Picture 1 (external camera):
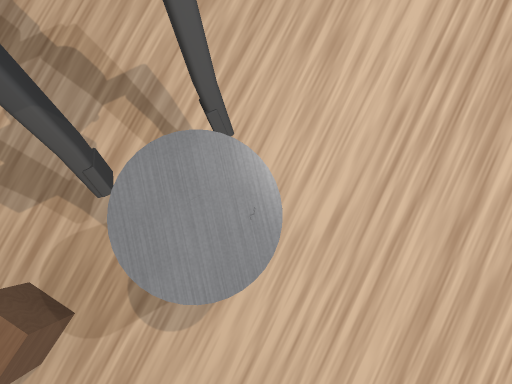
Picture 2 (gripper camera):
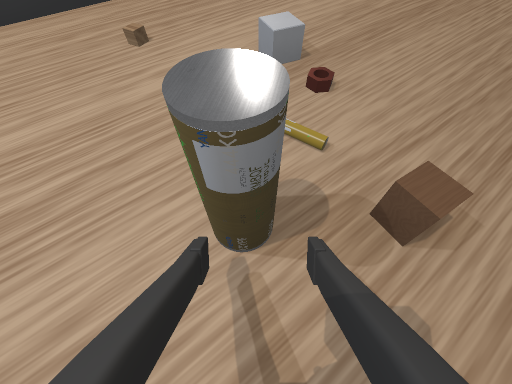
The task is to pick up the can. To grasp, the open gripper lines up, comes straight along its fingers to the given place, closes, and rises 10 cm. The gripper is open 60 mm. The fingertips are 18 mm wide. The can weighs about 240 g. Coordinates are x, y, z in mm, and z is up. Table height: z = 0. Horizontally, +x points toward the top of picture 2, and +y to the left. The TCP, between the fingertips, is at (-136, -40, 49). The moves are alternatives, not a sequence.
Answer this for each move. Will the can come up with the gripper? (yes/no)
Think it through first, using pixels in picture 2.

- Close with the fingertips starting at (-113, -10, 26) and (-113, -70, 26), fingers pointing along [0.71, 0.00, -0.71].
Open fingertips: (217, 233) and (298, 233)
Their height above the table: 26 mm
Way in: a finger hits the can at (214, 223).
Answer: no

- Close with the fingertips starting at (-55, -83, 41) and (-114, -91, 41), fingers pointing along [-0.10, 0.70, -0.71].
Open fingertips: (309, 159) and (332, 224)
Their height above the table: 41 mm
Way in: clear.
Between the pads: nothing. They close 39 mm short of it.
Answer: no
